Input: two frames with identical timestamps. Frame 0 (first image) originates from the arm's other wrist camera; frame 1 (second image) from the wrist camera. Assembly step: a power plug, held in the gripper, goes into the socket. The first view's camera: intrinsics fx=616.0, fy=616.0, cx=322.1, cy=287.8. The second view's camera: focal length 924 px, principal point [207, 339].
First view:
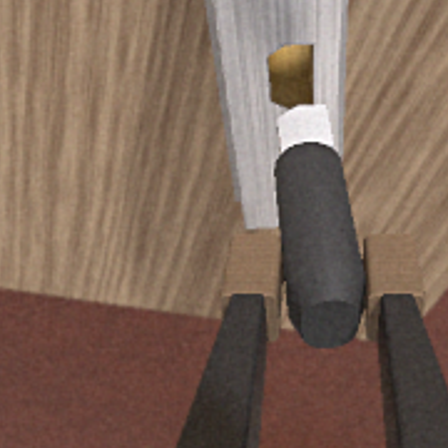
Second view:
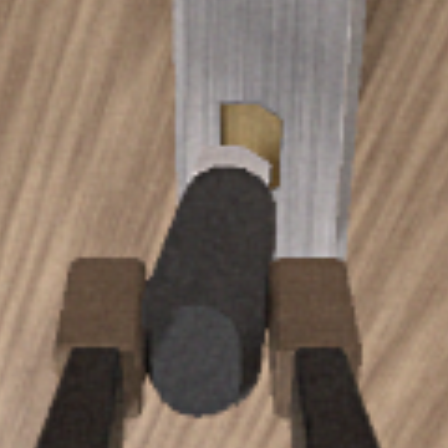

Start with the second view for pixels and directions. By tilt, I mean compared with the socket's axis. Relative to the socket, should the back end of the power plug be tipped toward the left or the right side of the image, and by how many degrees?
Toward the right side, 2 degrees

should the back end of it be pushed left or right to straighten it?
right

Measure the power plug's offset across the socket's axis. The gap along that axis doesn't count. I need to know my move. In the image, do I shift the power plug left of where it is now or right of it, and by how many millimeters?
Right of it, 1 mm

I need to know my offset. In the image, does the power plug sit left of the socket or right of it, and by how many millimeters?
Left of it, 1 mm
